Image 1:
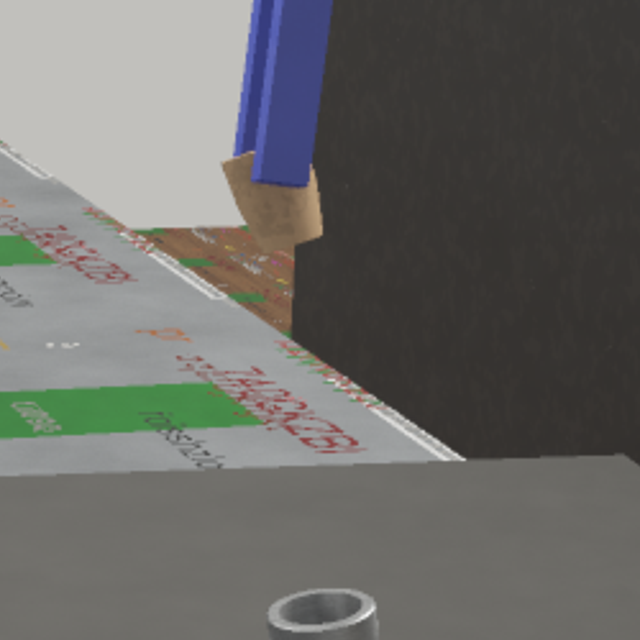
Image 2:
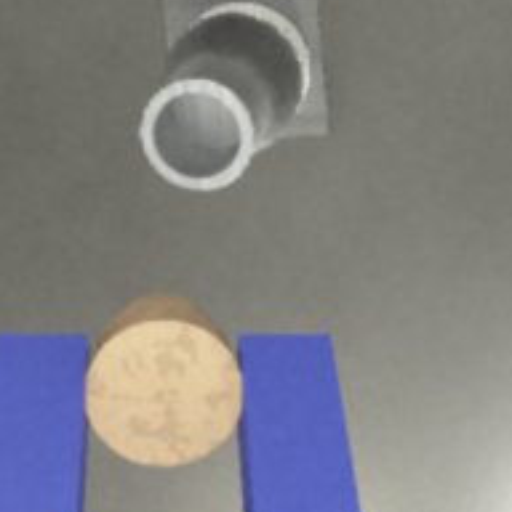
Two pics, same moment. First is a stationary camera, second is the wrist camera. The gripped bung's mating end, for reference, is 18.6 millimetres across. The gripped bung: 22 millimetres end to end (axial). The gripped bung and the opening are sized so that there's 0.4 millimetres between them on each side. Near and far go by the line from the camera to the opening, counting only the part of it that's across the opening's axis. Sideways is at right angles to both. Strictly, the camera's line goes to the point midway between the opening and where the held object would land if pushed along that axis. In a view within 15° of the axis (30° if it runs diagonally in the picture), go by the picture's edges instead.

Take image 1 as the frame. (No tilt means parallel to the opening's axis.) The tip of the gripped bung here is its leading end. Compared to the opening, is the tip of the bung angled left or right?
Right.

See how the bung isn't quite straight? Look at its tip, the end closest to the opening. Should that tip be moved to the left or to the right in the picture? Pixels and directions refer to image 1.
Left

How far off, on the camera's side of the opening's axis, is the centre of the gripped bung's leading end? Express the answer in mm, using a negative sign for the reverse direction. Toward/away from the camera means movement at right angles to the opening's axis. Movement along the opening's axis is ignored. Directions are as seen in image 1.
-12.4

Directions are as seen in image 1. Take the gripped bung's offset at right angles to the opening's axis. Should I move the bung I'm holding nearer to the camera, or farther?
I should move it nearer.

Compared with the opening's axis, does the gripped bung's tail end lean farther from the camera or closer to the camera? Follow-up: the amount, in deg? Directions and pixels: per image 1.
farther, 12 degrees

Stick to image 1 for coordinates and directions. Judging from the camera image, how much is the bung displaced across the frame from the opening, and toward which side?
3.1 mm toward the right

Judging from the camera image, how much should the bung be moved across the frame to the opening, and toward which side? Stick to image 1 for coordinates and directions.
3.1 mm toward the left

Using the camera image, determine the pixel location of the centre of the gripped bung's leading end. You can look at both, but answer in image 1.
[293, 243]

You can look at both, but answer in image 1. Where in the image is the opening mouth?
[320, 608]

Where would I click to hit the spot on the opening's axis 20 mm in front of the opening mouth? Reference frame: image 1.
[311, 526]

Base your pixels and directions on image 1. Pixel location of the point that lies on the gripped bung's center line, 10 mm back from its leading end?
[279, 201]

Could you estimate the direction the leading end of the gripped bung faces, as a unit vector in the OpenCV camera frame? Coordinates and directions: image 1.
[0.31, 0.94, 0.13]

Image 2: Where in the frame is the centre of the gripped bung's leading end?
[161, 339]

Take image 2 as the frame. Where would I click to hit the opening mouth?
[196, 135]

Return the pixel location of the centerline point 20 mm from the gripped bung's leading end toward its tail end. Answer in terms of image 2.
[163, 388]

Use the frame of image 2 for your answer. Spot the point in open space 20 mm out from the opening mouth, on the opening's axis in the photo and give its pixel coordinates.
[176, 164]

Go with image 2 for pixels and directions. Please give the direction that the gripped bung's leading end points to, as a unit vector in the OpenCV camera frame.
[0.02, -0.12, 0.99]

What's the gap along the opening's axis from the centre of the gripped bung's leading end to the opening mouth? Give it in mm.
83.0 mm

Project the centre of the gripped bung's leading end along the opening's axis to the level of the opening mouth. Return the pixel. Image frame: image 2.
[249, 162]

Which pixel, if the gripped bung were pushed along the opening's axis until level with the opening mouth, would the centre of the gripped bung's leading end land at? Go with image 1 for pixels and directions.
[331, 587]

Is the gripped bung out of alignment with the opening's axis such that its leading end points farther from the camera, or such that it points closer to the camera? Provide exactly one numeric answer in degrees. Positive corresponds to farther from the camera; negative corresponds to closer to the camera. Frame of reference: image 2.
15

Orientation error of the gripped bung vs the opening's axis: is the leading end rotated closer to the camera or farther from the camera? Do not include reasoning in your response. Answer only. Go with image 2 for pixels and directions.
farther

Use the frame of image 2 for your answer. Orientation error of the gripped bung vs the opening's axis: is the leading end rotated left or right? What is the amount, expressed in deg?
left, 8 degrees

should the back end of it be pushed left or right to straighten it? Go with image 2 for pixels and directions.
left
